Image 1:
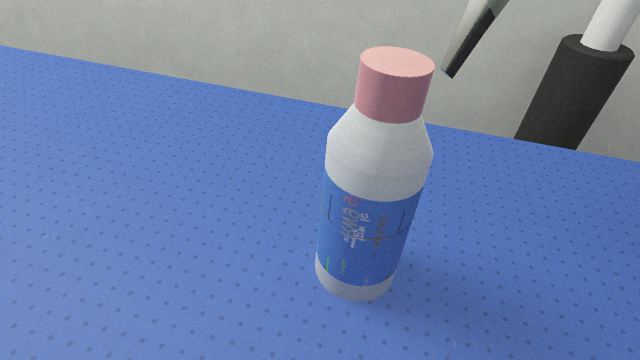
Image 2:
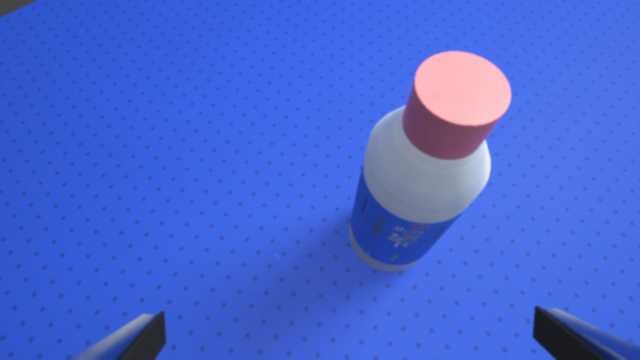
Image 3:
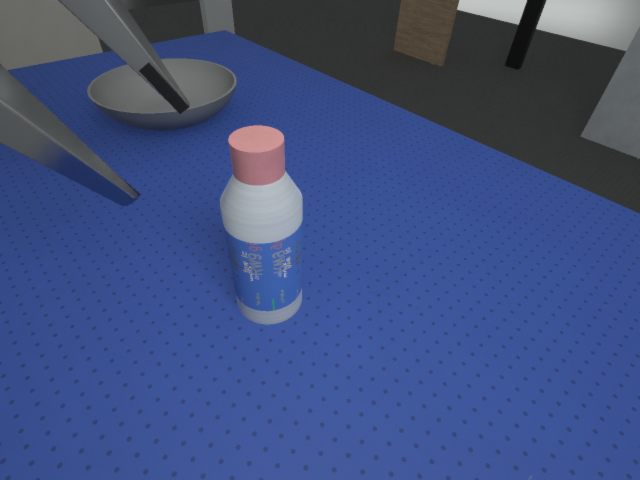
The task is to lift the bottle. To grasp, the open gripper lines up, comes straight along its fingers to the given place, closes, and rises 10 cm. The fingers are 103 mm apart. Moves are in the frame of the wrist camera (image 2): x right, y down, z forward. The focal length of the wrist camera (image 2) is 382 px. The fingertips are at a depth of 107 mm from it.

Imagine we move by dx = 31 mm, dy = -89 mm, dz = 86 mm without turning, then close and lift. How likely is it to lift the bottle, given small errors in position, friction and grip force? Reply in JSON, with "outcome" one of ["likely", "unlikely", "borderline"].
{"outcome": "likely"}

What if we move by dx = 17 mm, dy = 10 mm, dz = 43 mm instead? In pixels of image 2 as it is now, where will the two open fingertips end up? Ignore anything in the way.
(253, 310) and (515, 306)

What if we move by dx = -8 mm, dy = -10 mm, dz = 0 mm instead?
(135, 290) and (503, 286)
